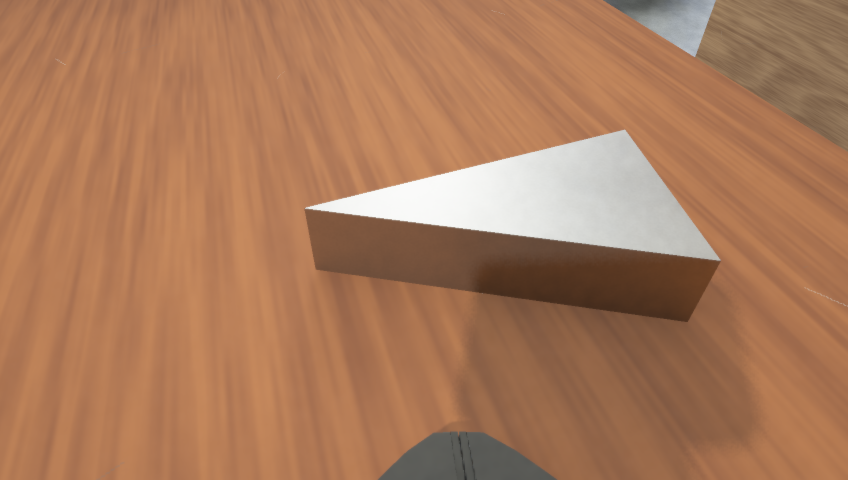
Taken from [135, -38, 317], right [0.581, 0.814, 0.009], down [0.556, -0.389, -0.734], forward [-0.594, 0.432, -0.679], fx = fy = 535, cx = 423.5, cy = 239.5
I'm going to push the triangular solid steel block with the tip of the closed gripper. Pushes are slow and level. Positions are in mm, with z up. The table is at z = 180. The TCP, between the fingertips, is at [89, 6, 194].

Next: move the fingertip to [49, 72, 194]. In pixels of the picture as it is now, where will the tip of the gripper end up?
[535, 239]

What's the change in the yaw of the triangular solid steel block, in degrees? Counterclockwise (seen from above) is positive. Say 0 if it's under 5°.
0
